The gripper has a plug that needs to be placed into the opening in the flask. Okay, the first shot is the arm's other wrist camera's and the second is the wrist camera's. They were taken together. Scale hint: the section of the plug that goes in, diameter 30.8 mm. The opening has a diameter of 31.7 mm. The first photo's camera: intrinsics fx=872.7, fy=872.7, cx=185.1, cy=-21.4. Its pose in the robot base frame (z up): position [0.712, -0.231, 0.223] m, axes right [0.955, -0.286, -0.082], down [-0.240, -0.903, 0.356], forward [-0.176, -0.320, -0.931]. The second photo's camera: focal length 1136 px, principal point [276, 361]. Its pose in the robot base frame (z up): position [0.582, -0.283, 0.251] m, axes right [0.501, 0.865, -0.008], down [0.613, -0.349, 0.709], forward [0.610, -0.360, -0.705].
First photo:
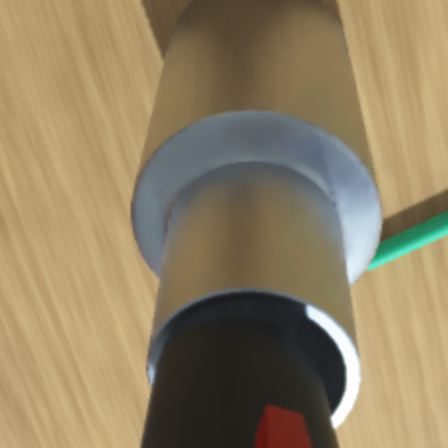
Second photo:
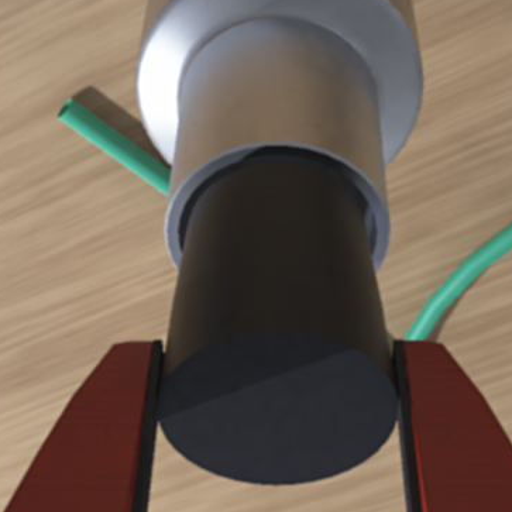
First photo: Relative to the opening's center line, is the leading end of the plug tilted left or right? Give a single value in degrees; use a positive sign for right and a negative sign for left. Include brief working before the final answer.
Leading end at [237, 383]
10 mm back along its center line: [238, 433]
If it were straight, that would be at [235, 433]
The difference has a component of 3.4 px right
At about 6.47 px/mm, that's 3.4 / 6.47 = 0.5 mm
Its tail end leans asin(0.5 / 10) = 3° that way, so its leading end points left
Answer: -3
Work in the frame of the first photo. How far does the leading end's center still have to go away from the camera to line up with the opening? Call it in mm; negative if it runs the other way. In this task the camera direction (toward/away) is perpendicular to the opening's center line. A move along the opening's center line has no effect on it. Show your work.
The first photo: leading end at [237, 383], opening at [252, 376]
The second photo: leading end at [276, 233], opening at [277, 237]
Let g be the gap along the axis, d the offset away from the first photo's camera, and s the offset to the right in the first photo
s ≈ -2.6 mm
In the first photo it looks 1.2 mm out along the axis: 0.71 g + 0.7 d + 0.01 s = 1.2
In the second photo it looks -0.1 mm across the axis (right is positive): -0.97 d + 0.25 s = -0.1
Solving: g = 2.3 mm, d = -0.6 mm
Answer: 0.6
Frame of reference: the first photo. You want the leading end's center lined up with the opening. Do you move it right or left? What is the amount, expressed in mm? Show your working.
Leading end at [237, 383], opening at [252, 376]
Gap along the axis ≈ 2.2 mm
Pushed straight in, it lands at [237, 372]
Its miss has a component of 15.3 px left
Scale that way ≈ 5.97 px/mm
Offset = 15.3 / 5.97 = 2.6 mm
Answer: Right, 2.6 mm
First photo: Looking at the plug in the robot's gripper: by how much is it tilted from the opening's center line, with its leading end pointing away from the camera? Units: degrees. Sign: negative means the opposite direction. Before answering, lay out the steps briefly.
If it were straight, the plug would be seen about 46° from end-on
It's seen about 46° from end-on
Its tail end leans 46 - 46 = 0°
Answer: 0
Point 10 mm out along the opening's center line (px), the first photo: [251, 425]
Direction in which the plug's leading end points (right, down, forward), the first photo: [0.03, -0.36, 0.93]
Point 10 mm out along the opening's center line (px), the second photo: [276, 279]
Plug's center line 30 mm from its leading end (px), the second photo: [277, 378]
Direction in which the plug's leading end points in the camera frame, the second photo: [0.00, -0.74, 0.67]
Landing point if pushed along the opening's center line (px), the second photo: [276, 224]
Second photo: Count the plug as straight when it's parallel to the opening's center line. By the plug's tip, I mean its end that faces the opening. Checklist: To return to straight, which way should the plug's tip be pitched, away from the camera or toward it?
The tip should be pitched 3° away from the camera.
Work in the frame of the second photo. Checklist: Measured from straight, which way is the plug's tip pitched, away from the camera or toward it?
The tip is pitched 3° toward the camera.
